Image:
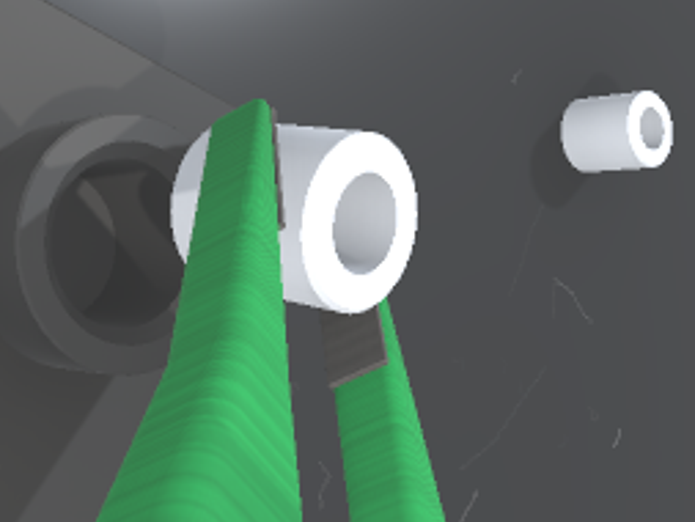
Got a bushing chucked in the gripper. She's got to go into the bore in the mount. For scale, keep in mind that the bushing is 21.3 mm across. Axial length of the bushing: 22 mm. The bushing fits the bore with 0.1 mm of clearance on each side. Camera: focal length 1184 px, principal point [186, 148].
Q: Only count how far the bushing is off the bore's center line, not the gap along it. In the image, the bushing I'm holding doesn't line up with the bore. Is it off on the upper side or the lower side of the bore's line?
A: upper
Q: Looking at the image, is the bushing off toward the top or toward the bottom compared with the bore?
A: It's off toward the top of the image.
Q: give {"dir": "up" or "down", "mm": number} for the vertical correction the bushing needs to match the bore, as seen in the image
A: {"dir": "down", "mm": 4.5}
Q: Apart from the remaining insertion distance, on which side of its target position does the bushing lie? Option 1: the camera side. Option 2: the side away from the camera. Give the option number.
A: 2
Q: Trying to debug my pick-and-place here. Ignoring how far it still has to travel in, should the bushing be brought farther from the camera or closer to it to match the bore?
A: Closer
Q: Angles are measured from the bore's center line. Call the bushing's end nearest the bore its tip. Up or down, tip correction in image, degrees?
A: Down 9°
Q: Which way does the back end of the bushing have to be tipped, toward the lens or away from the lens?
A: Toward the lens
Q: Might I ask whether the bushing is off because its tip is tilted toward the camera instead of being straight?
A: Yes
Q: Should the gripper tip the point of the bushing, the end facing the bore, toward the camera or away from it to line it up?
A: Away from it
